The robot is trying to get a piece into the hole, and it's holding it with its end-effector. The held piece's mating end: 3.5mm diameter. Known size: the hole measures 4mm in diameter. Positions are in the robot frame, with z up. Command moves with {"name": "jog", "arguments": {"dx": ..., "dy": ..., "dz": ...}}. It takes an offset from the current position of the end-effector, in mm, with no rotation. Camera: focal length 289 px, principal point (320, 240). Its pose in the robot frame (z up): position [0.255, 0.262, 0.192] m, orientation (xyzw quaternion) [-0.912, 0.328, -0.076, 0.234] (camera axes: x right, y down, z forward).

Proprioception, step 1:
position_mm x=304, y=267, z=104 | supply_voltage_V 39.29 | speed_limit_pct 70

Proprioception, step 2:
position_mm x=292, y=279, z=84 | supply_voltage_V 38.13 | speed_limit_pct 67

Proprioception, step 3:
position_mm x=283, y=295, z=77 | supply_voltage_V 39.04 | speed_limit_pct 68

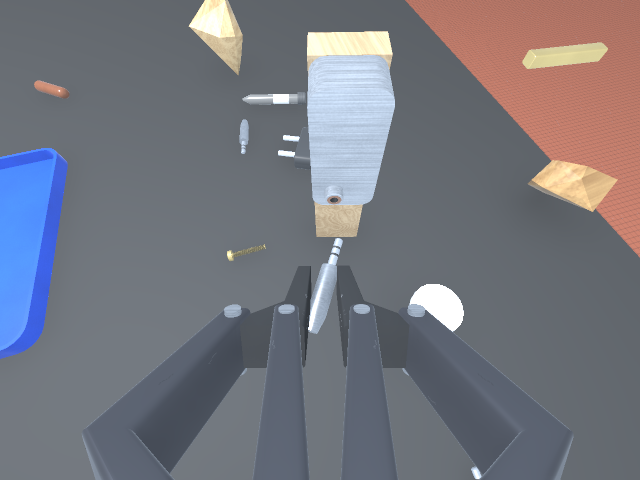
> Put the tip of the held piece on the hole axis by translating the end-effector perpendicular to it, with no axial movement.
{"name": "jog", "arguments": {"dx": -1, "dy": 1, "dz": 1}}

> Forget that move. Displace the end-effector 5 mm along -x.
{"name": "jog", "arguments": {"dx": -5, "dy": 0, "dz": 0}}

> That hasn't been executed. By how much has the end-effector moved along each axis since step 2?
x=-9, y=16, z=-7
